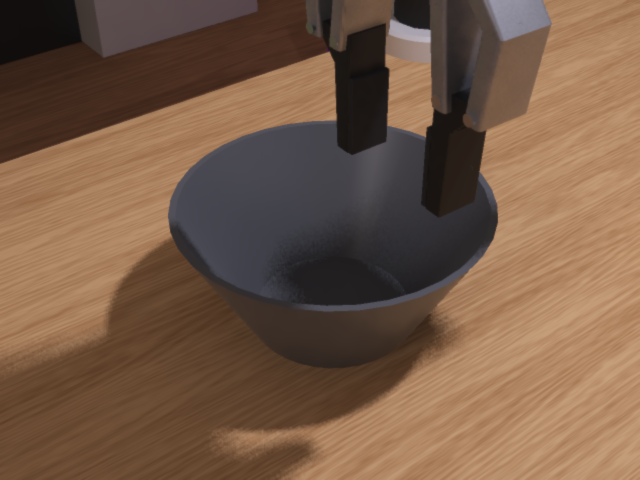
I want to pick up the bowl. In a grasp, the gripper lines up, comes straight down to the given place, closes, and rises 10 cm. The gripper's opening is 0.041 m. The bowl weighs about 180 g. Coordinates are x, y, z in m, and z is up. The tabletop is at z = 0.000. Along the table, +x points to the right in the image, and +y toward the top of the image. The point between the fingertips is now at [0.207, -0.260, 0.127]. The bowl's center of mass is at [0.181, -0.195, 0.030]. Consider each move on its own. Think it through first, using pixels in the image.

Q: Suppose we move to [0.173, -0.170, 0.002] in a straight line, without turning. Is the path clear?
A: Path of the gripper's tip: [402, 172] to [317, 275]
Height above the table: 0.127 m to 0.002 m
After 0.138 m, a finger hits the bowl at [305, 232].
Answer: No

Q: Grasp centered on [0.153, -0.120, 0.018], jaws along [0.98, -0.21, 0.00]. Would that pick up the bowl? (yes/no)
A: Open fingertips: [248, 194] and [317, 202]
Their height above the table: 0.018 m
Way in: a finger hits the bowl at [318, 125].
Answer: no

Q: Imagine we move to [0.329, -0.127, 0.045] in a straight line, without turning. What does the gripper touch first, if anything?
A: Path of the gripper's tip: [402, 172] to [599, 164]
Height above the table: 0.127 m to 0.045 m
Nothing is in the way.
Answer: Nothing
